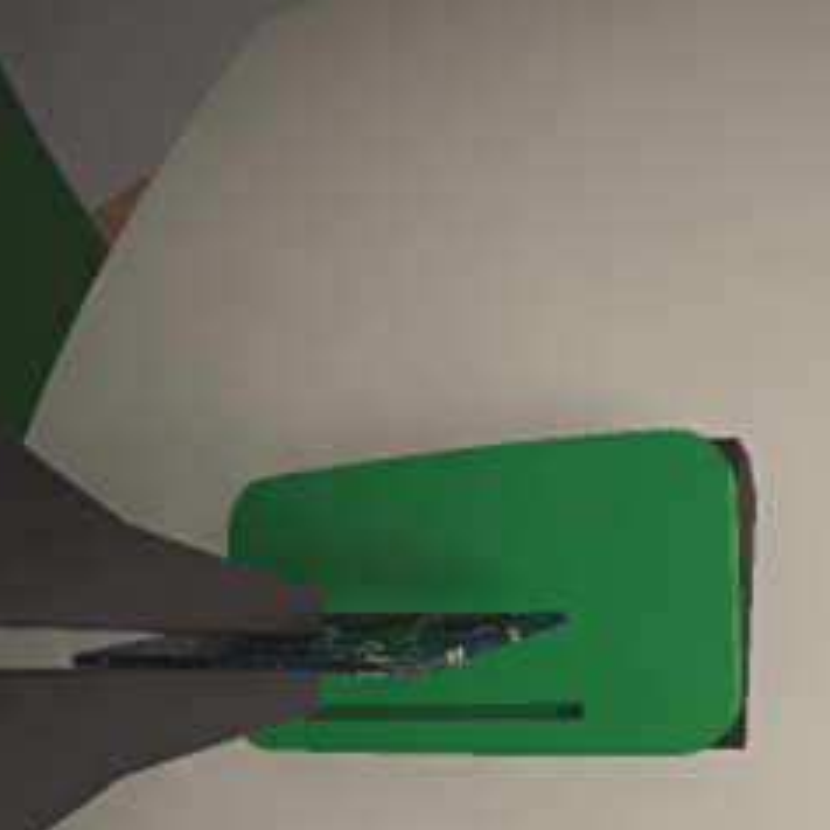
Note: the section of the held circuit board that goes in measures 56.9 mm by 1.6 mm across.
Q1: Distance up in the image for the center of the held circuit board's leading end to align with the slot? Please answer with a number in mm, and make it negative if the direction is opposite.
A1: -16.0
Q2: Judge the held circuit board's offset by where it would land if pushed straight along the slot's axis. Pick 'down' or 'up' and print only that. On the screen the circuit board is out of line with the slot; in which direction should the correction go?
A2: down
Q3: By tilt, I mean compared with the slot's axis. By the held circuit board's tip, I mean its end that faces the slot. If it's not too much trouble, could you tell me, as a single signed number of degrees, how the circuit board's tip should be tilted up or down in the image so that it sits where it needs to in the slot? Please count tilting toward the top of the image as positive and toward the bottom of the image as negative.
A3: -7°
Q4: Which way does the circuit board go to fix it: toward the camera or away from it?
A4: Away from the camera, 4.4 mm.
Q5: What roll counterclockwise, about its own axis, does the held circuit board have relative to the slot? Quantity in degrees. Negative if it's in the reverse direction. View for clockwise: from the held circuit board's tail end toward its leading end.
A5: -2
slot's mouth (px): (429, 712)
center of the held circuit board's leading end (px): (401, 617)
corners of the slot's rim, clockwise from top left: (302, 704), (582, 702), (583, 719), (303, 719)
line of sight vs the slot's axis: 30 deg
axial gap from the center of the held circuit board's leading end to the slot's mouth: 14.7 mm
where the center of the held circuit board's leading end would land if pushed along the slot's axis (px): (443, 618)
